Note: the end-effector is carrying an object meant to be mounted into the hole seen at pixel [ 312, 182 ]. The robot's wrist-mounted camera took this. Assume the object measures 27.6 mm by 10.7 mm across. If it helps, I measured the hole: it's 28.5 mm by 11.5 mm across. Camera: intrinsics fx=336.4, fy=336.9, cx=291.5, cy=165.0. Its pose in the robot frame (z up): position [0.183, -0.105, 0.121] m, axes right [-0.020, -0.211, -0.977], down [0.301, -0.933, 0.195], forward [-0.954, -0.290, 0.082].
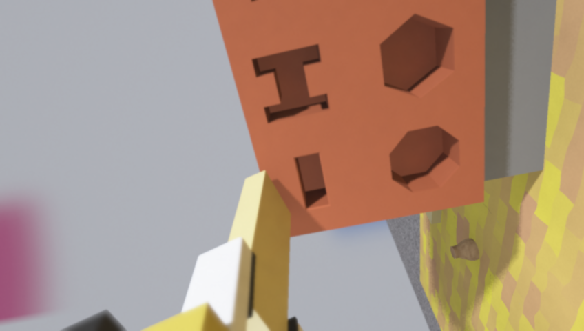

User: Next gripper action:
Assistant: Tilt the object's back end 5 degrees towards the camera, pivoting on its leading end. Turn it 13 degrees clockwise, as seen from its back end. Shift the object 21.4 mm right and 6.6 mm towards the camera. Then push it straight in.
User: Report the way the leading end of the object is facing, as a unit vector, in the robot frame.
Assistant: [-0.98, 0.17, -0.03]
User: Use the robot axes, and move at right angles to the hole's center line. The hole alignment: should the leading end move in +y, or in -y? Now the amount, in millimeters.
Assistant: 1.7 mm +y
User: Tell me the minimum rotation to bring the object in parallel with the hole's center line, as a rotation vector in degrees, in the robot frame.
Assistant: [0, 2, 4]
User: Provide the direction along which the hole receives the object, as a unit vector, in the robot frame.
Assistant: [-1.00, 0.09, 0.00]
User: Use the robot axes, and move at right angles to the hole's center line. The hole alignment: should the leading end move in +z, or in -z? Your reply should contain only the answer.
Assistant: -z
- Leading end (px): (268, 196)
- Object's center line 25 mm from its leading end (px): (264, 228)
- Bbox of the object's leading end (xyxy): [245, 170, 290, 221]
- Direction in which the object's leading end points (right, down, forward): [0.01, -0.46, 0.89]
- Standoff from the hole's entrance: 2.8 mm
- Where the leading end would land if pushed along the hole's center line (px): (269, 194)
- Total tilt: 5 degrees
